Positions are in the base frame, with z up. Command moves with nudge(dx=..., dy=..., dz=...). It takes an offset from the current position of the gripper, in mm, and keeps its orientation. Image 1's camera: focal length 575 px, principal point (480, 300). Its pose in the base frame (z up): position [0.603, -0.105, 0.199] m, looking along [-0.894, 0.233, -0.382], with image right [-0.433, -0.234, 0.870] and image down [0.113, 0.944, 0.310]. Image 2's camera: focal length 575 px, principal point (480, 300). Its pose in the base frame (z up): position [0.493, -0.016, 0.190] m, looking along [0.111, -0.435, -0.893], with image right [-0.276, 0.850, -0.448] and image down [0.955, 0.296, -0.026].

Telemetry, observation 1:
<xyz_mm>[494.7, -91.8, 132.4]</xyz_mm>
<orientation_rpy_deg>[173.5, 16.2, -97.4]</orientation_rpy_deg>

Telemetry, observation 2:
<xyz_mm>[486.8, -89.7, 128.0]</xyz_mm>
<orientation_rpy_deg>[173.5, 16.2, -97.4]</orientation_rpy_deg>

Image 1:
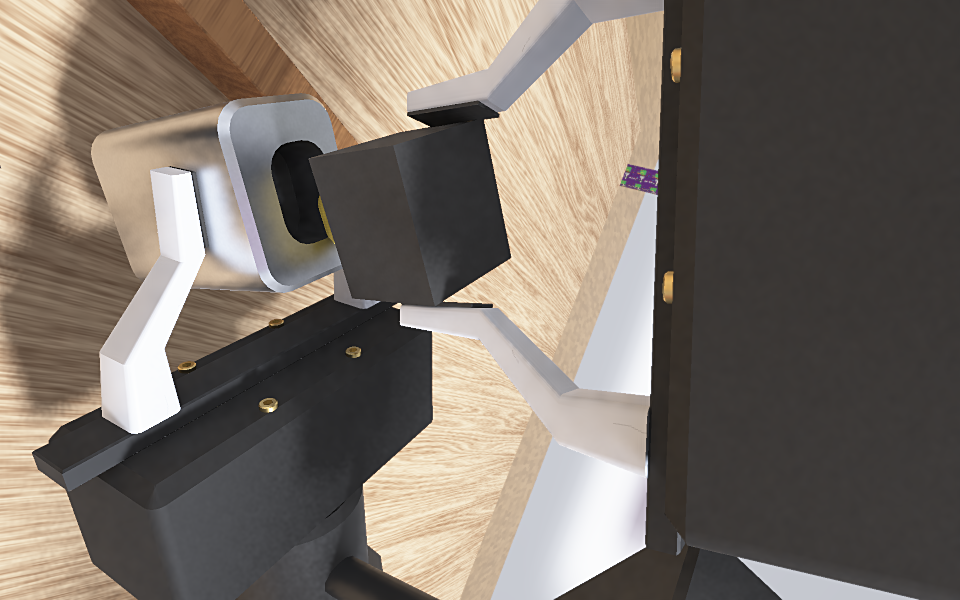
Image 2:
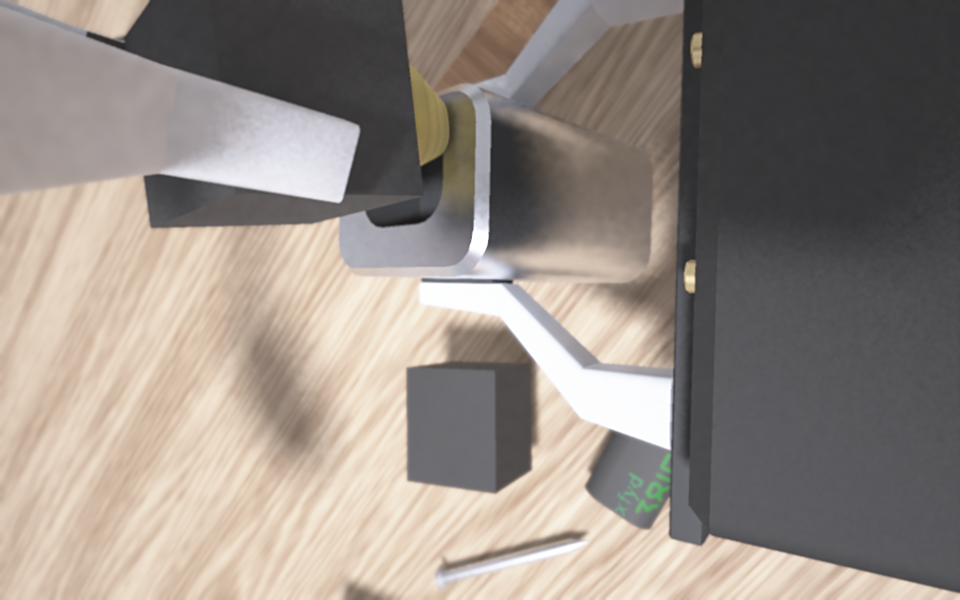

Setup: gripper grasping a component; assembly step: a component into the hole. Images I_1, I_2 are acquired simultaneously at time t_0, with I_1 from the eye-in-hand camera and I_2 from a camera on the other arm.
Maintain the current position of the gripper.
nudge(dx=0.0, dy=0.0, dz=0.0)

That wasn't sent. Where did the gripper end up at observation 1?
[494.7, -91.8, 132.4]

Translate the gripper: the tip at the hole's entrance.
nudge(dx=9.3, dy=-4.7, dz=-3.4)

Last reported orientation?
[173.5, 16.2, -97.4]
